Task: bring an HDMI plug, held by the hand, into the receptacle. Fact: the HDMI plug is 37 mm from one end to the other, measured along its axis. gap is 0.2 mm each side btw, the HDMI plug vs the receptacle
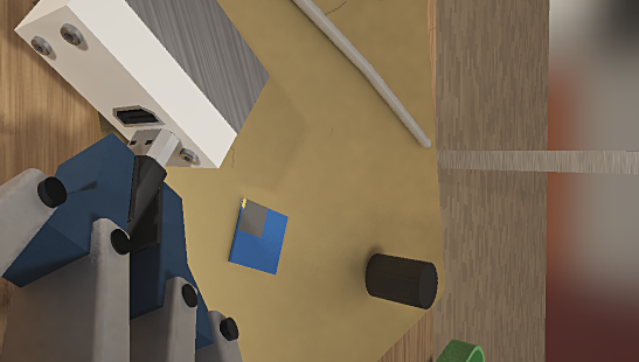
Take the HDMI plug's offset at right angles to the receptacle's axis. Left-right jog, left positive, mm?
6 mm

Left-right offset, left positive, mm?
-6 mm

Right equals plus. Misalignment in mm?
6 mm

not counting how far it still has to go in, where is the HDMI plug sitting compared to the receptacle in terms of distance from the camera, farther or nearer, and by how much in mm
farther, 2 mm

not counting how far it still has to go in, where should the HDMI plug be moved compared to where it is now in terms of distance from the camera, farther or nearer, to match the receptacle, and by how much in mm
nearer, 2 mm

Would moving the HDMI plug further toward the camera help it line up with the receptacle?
Yes
